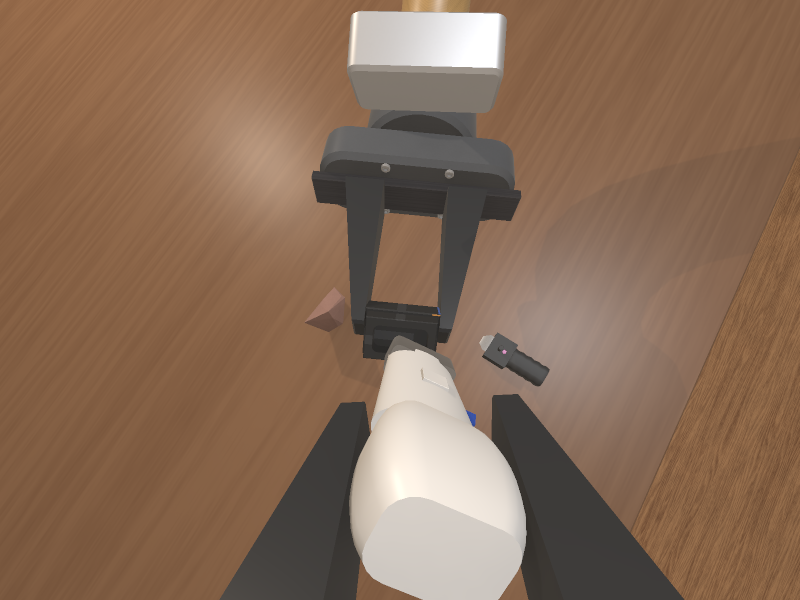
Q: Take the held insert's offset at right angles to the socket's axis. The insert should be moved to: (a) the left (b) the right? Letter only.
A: a
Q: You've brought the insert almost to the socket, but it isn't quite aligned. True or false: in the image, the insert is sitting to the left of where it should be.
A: False
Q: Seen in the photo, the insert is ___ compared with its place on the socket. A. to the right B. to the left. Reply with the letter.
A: A
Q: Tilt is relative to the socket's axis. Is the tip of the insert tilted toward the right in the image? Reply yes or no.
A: no
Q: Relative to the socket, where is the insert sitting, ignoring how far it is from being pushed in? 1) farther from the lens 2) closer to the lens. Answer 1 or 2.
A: 2
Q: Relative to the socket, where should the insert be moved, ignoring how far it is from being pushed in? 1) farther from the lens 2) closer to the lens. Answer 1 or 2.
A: 1
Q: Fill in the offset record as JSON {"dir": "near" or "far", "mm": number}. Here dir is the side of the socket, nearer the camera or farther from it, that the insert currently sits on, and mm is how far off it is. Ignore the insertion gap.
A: {"dir": "near", "mm": 3.0}
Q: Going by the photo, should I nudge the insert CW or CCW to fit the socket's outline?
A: Nudge it 21° CCW.
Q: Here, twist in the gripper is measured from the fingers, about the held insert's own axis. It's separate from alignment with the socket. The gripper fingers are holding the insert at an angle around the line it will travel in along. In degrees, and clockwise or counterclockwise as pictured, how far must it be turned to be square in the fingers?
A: 30 degrees, counterclockwise
